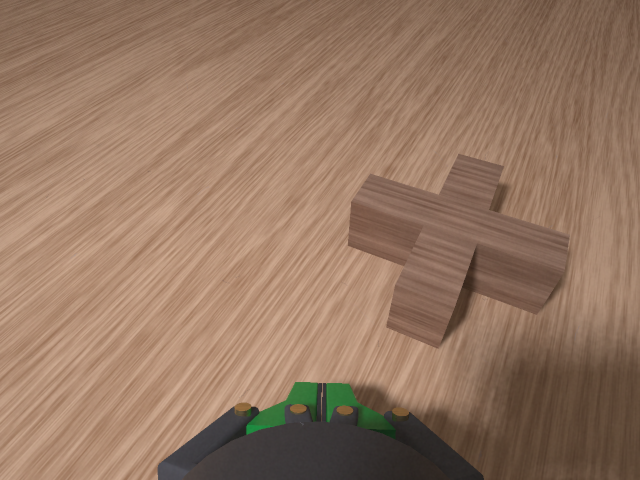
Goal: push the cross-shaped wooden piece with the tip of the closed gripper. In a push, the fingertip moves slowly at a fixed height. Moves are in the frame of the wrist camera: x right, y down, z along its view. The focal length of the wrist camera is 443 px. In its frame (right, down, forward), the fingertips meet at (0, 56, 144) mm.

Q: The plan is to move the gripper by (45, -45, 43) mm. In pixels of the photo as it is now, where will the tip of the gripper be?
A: (427, 267)

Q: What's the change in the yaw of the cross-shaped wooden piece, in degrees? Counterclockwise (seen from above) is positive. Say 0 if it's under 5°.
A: 0

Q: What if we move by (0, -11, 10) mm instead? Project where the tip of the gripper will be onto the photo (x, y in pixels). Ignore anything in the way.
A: (321, 369)

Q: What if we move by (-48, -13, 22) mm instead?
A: (193, 355)

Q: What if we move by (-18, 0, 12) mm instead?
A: (269, 399)

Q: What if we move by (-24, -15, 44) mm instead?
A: (264, 336)

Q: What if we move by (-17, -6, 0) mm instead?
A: (268, 392)

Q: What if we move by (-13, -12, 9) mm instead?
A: (284, 369)
